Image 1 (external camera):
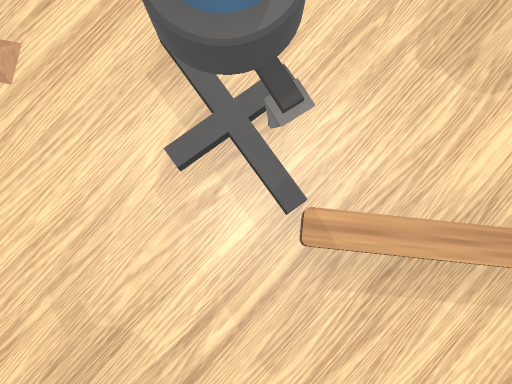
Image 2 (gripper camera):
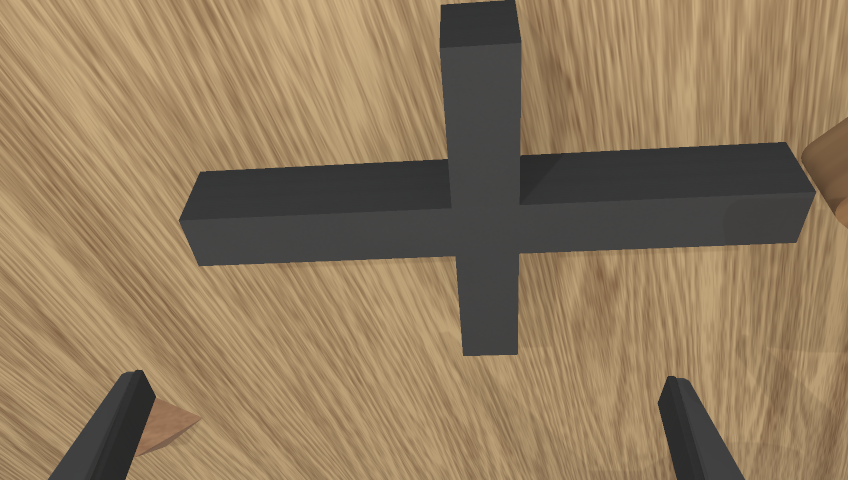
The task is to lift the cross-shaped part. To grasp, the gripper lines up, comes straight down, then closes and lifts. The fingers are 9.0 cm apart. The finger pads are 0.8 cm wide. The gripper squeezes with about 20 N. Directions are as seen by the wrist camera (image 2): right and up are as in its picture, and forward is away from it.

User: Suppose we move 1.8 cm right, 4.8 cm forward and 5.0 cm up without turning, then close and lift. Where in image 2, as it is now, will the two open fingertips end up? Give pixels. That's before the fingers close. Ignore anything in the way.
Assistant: [301, 142] and [667, 142]

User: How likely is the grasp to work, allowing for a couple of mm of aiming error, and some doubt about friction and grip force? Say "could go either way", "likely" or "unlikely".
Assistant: could go either way
